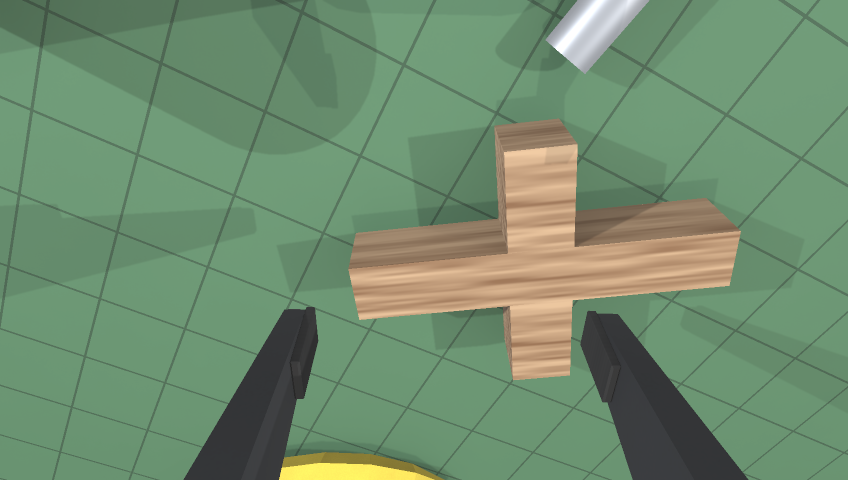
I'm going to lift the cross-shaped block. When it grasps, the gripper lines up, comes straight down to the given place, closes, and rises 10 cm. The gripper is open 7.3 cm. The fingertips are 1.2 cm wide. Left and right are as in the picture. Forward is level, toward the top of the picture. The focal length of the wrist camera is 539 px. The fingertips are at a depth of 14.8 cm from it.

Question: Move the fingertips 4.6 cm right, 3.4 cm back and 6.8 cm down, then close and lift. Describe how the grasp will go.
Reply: The fingers miss it, and close on air.

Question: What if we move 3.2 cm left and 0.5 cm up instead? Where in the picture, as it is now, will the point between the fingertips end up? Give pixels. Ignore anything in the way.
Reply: (331, 337)
